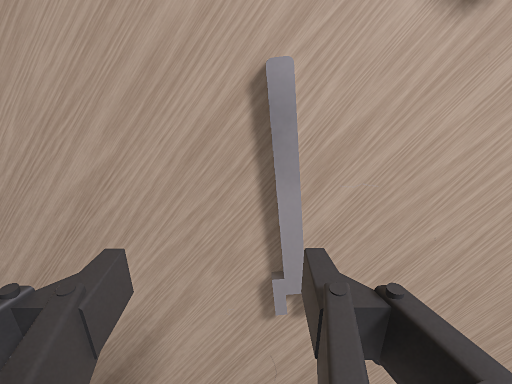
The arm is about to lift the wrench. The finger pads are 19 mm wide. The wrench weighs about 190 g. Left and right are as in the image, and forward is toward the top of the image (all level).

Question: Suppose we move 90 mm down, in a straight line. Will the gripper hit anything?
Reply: Yes
